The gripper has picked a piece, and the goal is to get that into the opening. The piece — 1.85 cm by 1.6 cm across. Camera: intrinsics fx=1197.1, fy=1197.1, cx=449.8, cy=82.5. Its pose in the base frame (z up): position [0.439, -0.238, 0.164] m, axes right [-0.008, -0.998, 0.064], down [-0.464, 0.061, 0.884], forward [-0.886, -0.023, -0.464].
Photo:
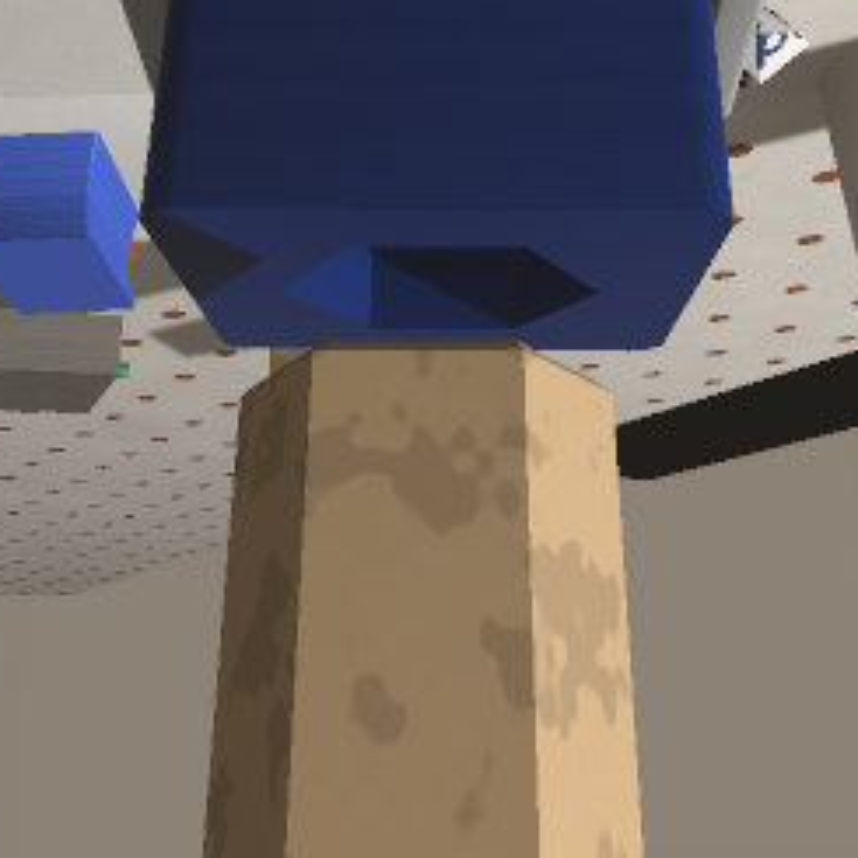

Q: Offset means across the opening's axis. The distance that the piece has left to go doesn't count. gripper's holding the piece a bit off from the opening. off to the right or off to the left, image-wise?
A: to the left
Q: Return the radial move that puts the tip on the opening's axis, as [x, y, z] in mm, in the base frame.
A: [-10.7, -0.4, -0.1]
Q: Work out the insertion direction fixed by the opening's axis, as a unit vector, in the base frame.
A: [0.02, -0.07, -1.00]
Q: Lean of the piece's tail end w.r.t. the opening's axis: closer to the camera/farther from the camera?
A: Closer
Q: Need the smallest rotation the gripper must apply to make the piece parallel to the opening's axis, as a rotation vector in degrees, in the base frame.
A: [-1, -2, 0]
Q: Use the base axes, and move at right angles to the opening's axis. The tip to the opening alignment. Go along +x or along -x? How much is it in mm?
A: 10.7 mm -x
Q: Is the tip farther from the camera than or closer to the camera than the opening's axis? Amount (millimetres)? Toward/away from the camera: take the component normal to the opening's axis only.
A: 10.7 mm closer
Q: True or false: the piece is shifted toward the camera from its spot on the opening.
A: True
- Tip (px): [425, 384]
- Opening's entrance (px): [439, 291]
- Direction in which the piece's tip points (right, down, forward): [0.00, -0.88, 0.48]
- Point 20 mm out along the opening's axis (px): [435, 655]
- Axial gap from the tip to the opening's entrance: 8.0 mm
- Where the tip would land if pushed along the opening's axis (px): [428, 232]
